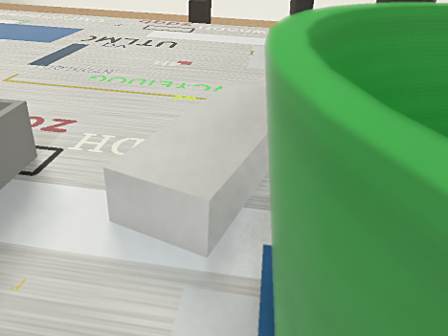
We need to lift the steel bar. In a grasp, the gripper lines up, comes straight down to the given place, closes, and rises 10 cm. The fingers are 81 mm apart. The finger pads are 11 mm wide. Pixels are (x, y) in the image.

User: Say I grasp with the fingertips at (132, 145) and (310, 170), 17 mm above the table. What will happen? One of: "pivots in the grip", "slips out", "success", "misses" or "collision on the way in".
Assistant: pivots in the grip
